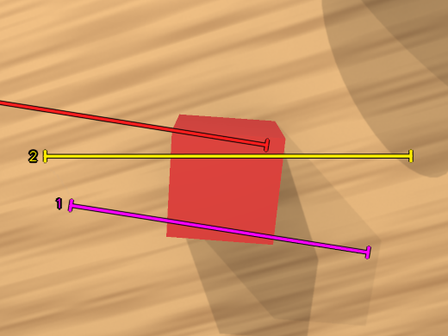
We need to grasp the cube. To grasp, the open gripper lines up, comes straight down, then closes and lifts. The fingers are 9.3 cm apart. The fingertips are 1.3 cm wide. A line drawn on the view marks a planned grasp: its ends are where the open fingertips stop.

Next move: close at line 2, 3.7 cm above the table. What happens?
The fingers miss it, and close on air.
